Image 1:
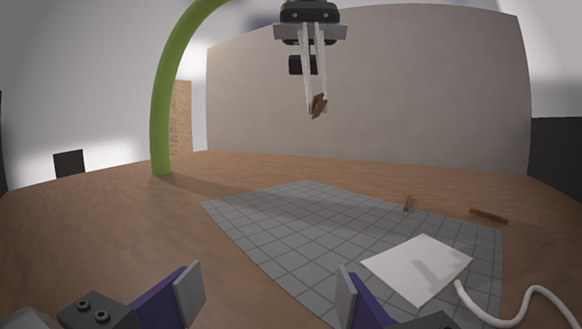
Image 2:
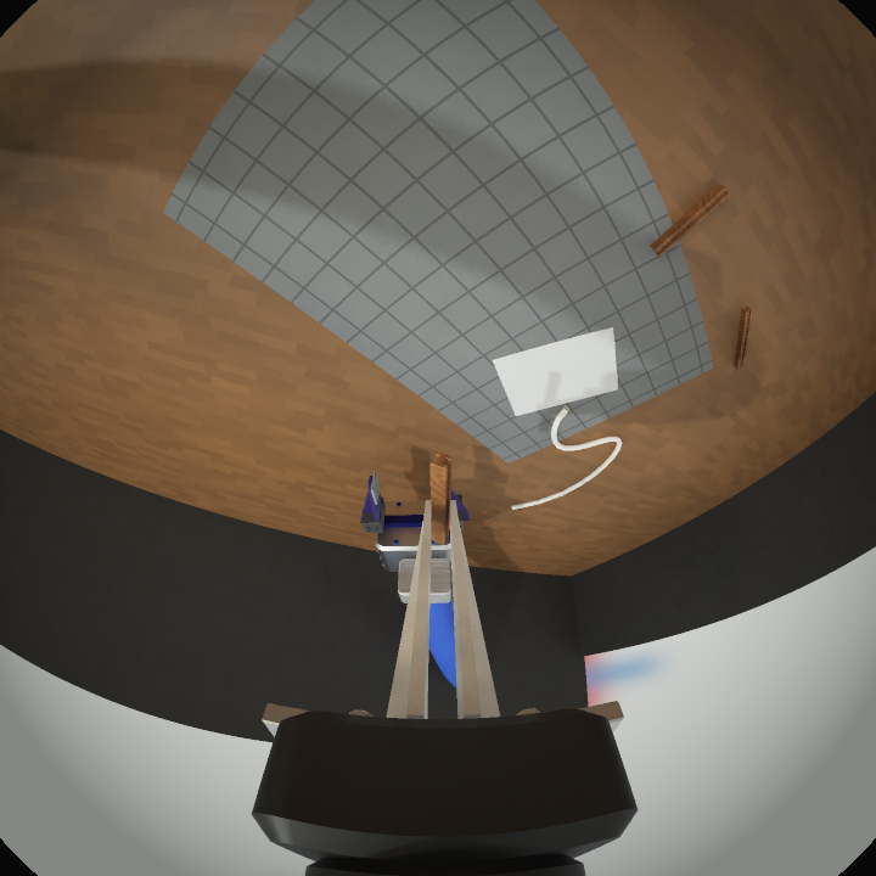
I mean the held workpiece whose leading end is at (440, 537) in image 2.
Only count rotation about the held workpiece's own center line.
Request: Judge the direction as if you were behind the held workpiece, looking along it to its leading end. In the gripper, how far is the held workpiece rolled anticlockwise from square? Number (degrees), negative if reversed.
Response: -24

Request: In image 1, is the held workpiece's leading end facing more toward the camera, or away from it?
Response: toward

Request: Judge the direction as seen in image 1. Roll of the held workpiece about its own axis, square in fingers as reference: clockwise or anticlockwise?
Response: anticlockwise
